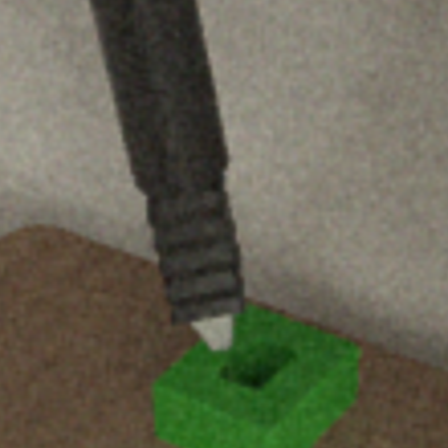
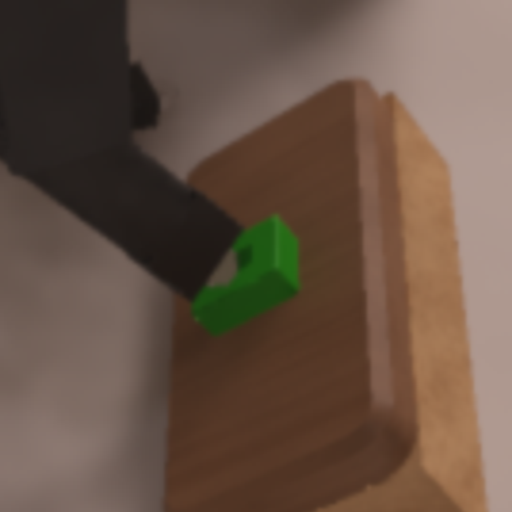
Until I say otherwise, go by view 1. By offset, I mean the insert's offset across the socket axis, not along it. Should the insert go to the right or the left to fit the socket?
It should go to the right.

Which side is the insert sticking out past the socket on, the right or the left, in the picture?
left

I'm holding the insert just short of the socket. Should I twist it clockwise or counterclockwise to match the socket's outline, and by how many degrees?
Clockwise, 37 degrees.

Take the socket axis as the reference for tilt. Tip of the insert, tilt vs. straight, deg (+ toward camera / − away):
9°

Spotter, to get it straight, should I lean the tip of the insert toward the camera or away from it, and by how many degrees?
Away from the camera, 9°

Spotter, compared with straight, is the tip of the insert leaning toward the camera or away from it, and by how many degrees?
Toward the camera, 9°

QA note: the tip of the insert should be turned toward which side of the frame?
Left

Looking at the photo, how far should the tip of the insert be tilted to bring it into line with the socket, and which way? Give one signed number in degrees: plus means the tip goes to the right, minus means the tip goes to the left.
-10°

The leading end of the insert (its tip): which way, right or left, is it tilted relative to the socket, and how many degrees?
Right, 10°

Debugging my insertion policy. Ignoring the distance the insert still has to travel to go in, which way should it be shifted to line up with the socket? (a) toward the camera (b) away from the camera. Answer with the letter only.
a
